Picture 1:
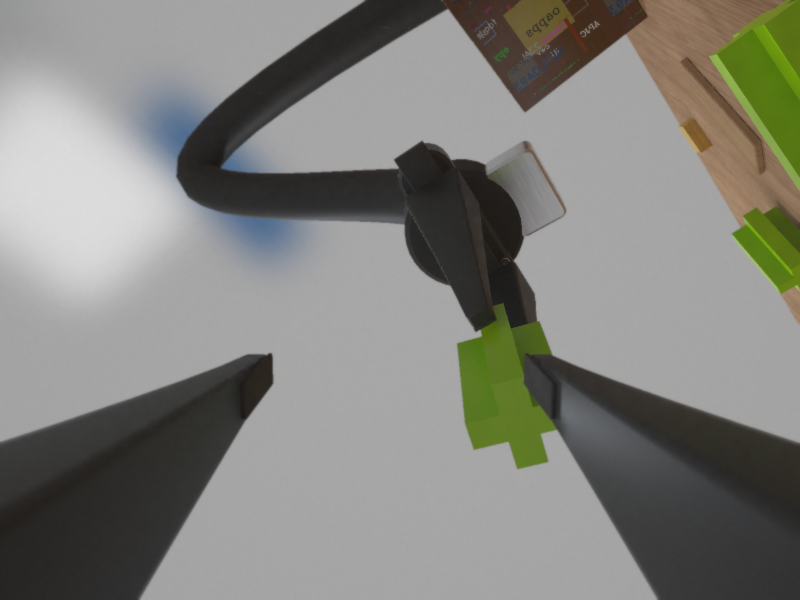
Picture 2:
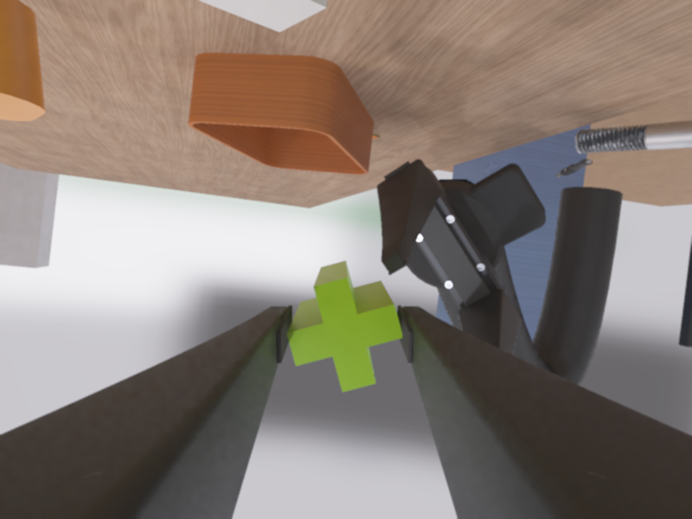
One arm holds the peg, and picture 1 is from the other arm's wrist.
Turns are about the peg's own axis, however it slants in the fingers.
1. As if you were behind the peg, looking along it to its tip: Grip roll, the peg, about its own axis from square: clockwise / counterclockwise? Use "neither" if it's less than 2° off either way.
counterclockwise
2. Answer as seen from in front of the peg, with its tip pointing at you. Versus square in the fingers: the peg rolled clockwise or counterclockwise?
clockwise
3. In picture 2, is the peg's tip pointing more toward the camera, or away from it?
away
